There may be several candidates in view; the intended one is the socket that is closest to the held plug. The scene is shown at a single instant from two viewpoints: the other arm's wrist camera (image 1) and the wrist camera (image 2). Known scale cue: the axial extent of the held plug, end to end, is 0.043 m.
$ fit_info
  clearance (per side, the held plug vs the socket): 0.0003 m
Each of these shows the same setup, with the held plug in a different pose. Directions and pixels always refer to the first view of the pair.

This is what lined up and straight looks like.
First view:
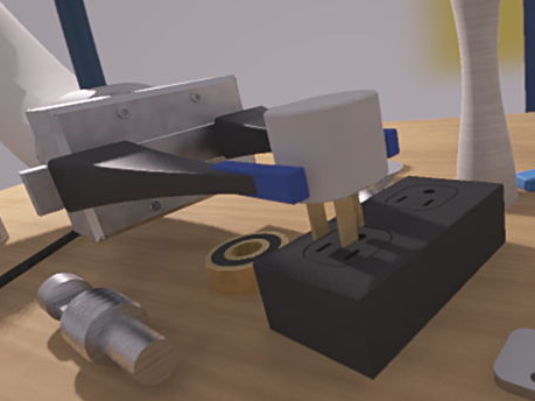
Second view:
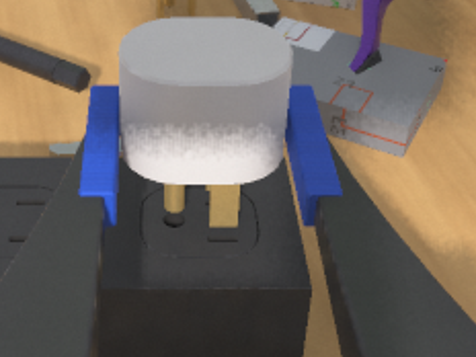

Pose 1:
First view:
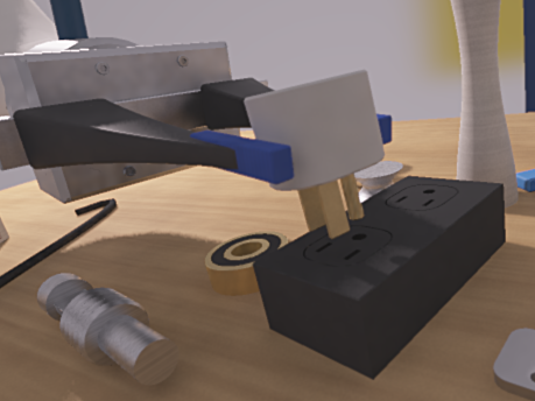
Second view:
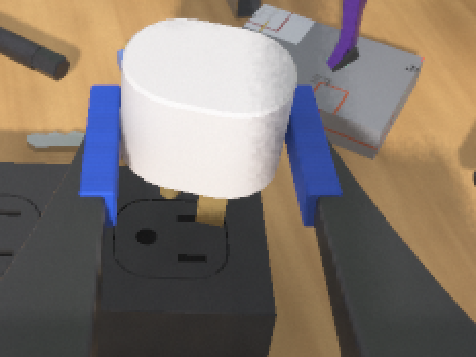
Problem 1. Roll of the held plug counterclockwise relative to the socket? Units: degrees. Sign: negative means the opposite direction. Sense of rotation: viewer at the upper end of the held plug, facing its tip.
-13
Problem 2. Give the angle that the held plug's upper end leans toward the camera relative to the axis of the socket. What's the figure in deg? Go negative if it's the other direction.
-3
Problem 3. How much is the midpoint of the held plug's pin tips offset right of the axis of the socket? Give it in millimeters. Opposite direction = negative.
-0.7
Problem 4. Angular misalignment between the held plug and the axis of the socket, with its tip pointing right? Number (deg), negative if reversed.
+4
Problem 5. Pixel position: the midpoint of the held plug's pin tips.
(342, 224)
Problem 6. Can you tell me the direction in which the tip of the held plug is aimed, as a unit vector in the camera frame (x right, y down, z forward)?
[0.22, 0.93, 0.28]
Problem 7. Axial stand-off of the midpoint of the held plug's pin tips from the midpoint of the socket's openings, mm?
9.8 mm
